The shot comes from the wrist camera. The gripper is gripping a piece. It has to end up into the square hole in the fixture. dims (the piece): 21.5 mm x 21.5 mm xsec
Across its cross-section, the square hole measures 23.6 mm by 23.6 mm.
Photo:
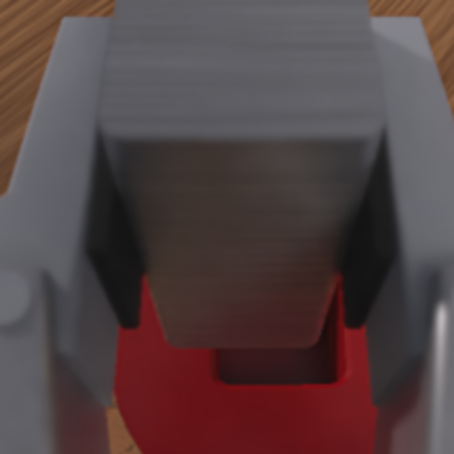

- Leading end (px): [241, 278]
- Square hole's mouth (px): [280, 323]
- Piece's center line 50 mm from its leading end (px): [241, 70]
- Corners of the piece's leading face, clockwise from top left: [171, 212], [312, 212], [319, 347], [164, 347]
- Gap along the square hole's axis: 30.9 mm
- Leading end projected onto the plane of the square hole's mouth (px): [241, 338]
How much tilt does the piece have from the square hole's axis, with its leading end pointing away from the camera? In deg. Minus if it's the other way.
0
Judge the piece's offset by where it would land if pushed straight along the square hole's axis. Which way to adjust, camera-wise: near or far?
Far.
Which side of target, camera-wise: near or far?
Near.
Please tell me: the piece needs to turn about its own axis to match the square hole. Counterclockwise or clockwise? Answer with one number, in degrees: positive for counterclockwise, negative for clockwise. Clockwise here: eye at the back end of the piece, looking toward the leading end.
0
